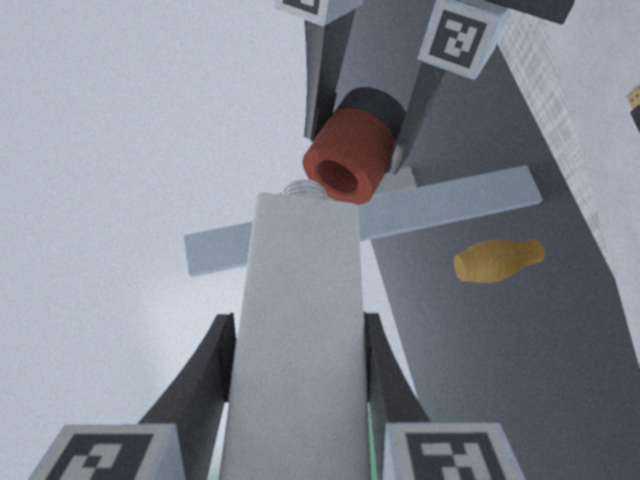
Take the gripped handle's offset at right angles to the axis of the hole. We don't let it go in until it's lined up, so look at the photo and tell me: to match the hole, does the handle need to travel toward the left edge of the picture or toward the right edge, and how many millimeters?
Toward the right edge, 6.1 mm
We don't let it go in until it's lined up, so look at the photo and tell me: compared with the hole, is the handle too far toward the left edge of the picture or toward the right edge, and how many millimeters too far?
Toward the left edge, 6.1 mm
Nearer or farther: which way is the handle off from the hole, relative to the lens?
Nearer
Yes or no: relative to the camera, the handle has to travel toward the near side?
No
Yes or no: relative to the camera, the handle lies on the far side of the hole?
No
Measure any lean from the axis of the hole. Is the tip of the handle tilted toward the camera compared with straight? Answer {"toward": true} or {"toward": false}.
{"toward": false}
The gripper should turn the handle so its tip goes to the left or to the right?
So the tip goes to the right.
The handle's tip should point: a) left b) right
b
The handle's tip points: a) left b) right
a
